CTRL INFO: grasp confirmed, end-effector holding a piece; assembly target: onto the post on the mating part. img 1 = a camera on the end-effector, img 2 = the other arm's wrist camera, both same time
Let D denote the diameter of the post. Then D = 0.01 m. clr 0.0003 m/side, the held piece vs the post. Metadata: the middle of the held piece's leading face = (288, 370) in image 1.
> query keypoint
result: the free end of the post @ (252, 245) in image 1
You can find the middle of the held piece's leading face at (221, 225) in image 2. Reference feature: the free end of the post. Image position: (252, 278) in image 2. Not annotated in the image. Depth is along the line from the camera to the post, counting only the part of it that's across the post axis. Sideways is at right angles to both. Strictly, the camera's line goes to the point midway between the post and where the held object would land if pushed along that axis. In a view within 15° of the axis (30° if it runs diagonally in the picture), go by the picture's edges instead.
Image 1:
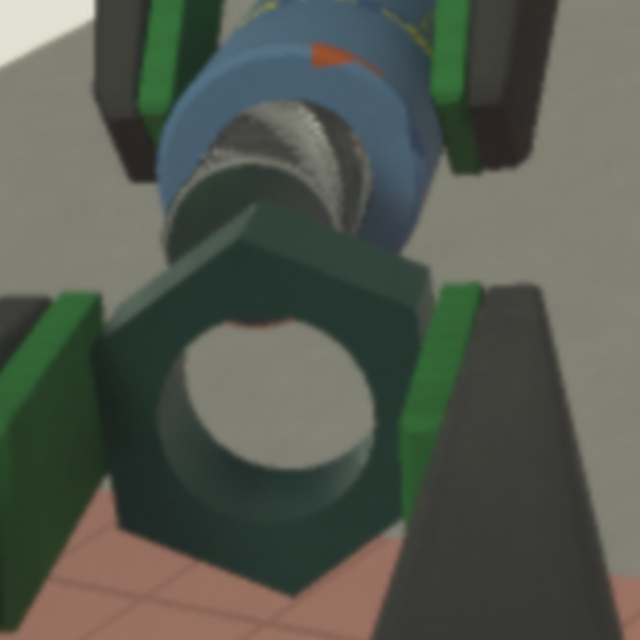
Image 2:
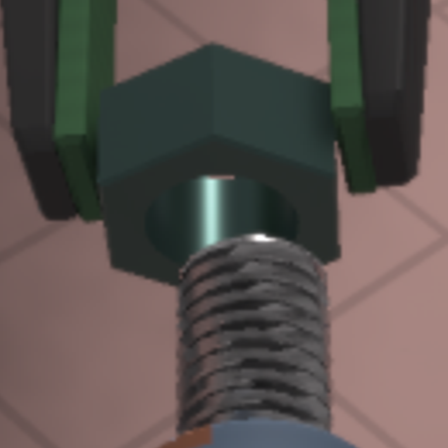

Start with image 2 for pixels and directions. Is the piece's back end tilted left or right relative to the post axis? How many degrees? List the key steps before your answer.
Leading end at (221, 225)
10 mm back along its center line: (221, 115)
If it were straight, that would be at (221, 115)
The difference has a component of 0.0 px left
At about 14.26 px/mm, that's 0.0 / 14.26 = 0.0 mm
Its back end leans asin(0.0 / 10) = 0° that way
Answer: 0 degrees
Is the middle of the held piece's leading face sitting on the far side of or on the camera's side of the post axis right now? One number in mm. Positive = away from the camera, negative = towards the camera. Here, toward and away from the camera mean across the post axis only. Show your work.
Image 2: leading end at (221, 225), post at (252, 278)
Image 1: leading end at (288, 370), post at (252, 245)
Let g be the gap along the axis, d the offset away from image 2's camera, and s the offset to the right in image 2
s ≈ -2.0 mm
In image 2 it looks 3.7 mm out along the axis: 0.79 g - 0.61 d = 3.7
In image 1 it looks 4.8 mm out along the axis: 0.28 g + 0.74 d + 0.61 s = 4.8
Solving: g = 8.5 mm, d = 4.9 mm
Answer: 4.9
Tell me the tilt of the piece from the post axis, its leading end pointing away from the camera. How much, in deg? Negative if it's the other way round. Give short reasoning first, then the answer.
Leading end at (221, 225)
10 mm back along its center line: (221, 115)
If it were straight, that would be at (221, 115)
The difference has a component of 0.0 px away from the camera
At about 9.32 px/mm, that's 0.0 / 9.32 = 0.0 mm
Its back end leans asin(0.0 / 10) = 0° that way
Answer: 0
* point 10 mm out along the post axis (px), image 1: (226, 293)
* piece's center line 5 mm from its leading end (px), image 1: (275, 399)
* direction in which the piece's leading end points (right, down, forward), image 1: [-0.01, -0.17, 0.99]
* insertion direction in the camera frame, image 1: [-0.01, -0.17, 0.99]
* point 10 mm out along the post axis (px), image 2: (251, 162)
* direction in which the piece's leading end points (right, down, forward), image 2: [0.09, 0.80, -0.59]
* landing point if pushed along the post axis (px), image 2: (222, 324)
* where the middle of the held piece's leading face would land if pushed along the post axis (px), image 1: (307, 326)
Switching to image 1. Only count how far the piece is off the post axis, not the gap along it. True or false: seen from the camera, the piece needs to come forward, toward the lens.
True
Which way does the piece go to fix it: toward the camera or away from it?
Toward the camera, 2.8 mm.
